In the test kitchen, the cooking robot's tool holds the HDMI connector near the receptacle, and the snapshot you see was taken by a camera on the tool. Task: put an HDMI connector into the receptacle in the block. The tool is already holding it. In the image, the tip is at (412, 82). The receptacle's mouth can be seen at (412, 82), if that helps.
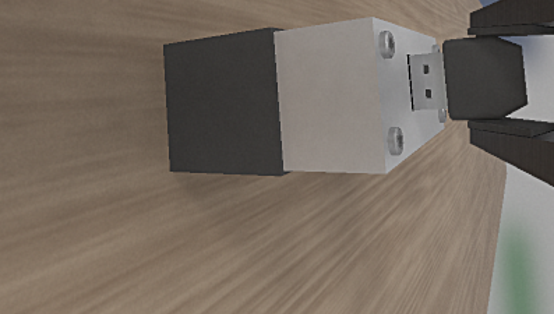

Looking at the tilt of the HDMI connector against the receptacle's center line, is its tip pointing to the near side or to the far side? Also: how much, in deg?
0 deg
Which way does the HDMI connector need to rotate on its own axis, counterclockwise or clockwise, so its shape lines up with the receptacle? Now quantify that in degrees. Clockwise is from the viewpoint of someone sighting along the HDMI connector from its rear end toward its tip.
0 deg
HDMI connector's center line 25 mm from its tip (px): (519, 75)
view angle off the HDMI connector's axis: 76 deg
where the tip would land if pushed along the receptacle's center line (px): (411, 82)
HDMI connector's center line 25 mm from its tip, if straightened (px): (519, 74)
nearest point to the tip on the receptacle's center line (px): (412, 82)
